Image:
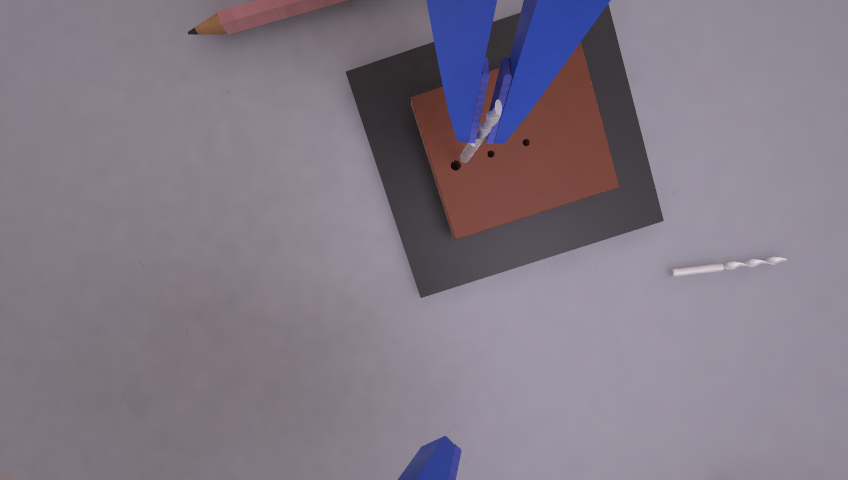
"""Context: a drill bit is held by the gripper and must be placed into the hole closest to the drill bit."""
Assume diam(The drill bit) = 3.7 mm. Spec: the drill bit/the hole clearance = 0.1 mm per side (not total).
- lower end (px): [464, 158]
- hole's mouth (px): [455, 165]
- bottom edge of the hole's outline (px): [455, 170]
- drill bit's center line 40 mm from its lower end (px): [488, 121]
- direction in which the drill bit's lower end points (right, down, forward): [-0.04, 0.01, 1.00]
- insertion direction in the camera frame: [0.00, -0.10, 0.99]
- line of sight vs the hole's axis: 8°
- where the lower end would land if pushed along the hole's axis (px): [462, 160]
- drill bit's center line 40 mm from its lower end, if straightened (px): [482, 139]
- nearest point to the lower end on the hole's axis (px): [457, 163]
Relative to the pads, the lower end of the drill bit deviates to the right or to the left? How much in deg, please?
left, 2°
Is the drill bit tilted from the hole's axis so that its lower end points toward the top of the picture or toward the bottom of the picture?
down
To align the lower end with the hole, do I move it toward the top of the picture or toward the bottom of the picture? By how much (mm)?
down, 2 mm
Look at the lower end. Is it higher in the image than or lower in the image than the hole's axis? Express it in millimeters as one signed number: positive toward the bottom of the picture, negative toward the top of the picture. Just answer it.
-2
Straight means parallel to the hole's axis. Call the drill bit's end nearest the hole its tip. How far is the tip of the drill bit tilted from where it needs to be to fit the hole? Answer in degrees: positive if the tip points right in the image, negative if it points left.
-2°
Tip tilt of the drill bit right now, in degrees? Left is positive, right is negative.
+2°
